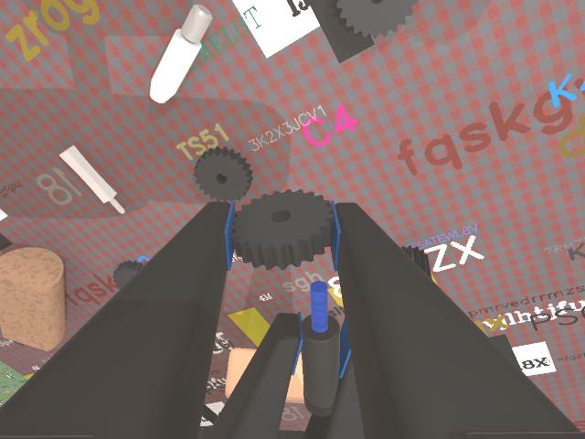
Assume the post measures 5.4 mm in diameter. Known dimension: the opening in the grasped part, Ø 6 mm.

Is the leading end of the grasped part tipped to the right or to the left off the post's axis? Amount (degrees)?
Right, 6°

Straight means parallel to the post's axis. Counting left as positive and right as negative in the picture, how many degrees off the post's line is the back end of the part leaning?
6°

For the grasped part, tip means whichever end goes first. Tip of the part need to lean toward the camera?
Yes

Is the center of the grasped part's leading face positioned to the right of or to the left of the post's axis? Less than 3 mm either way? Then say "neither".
Left

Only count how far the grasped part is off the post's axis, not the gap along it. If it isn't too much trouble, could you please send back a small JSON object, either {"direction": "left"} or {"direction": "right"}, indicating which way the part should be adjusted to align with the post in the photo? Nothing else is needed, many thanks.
{"direction": "right"}

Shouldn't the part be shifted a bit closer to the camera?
Yes

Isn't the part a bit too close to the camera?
No
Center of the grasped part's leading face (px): (284, 236)
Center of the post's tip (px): (318, 286)
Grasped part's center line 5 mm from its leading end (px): (281, 222)
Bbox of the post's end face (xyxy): [310, 280, 327, 292]
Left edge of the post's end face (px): (310, 286)
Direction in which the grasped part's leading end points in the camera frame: [0.15, 0.82, 0.55]
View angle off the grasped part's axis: 55°
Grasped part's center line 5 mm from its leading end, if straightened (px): (283, 221)
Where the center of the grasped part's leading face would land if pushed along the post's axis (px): (288, 281)
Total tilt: 6°
